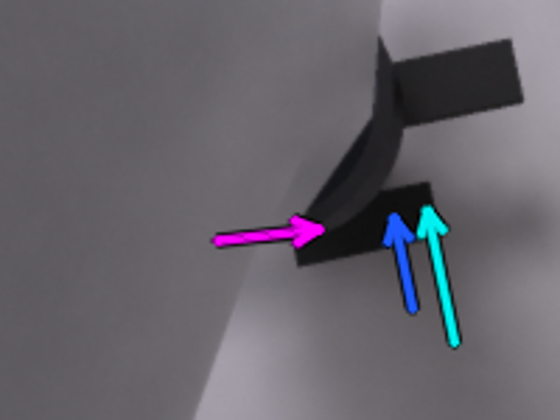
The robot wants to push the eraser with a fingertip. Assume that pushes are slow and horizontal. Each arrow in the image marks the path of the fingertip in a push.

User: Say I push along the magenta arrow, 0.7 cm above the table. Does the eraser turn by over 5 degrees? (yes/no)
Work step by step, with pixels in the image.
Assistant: The push goes from (217, 240) to (318, 229).
In the image, it goes mostly right.
The center of mass is at (365, 224).
The push's line passes through the center of mass.
Pushing right, through the center of mass, slides it with almost no turn.
Answer: no
